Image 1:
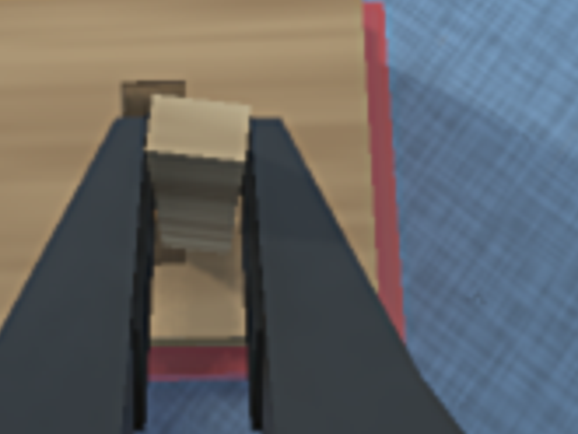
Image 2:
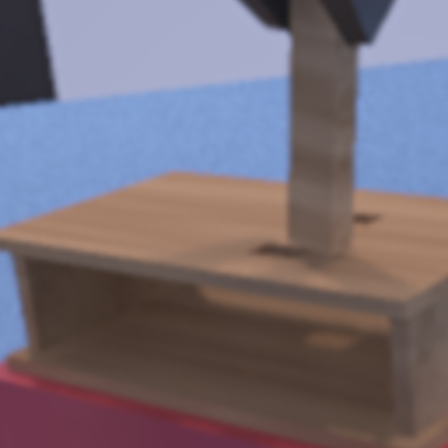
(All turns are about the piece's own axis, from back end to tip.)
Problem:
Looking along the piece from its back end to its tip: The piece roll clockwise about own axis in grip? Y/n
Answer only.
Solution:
yes
